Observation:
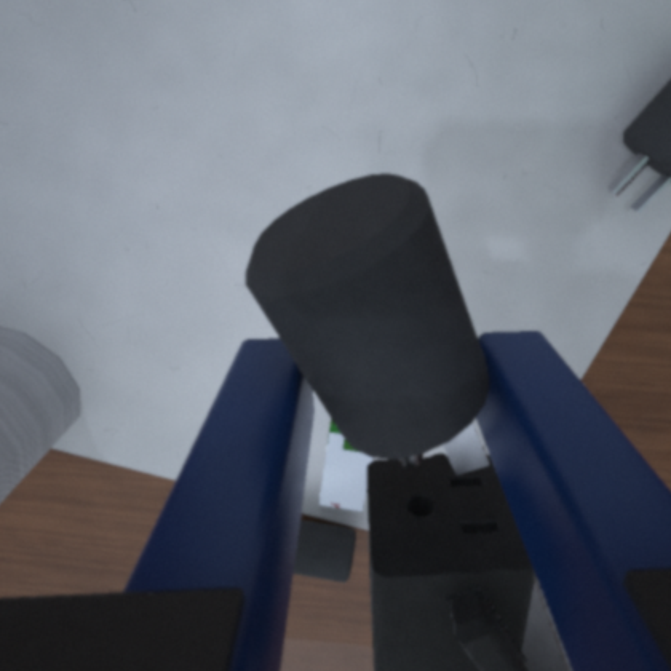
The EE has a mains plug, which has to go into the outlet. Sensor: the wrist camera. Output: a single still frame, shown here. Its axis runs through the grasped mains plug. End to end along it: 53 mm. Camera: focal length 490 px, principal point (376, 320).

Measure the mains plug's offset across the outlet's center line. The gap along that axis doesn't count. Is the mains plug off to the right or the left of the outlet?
It's off to the left.
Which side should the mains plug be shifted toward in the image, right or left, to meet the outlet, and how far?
Right, 2.4 mm
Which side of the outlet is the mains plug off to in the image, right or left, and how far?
Left, 2.4 mm
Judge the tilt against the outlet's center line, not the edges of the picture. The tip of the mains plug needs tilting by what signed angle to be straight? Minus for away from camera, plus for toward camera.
+14°
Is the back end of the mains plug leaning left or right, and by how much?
Left, 19°
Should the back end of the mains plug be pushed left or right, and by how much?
Right, 19°
